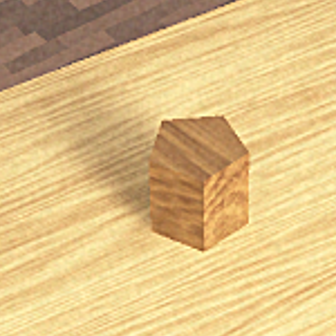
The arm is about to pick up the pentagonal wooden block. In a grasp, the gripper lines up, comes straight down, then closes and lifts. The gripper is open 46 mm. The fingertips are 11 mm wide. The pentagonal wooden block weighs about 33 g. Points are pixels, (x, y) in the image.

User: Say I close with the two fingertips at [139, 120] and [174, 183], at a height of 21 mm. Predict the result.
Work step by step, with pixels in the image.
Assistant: Way in: a finger hits the pentagonal wooden block at [185, 145].
Answer: A finger hits the pentagonal wooden block on the way in.
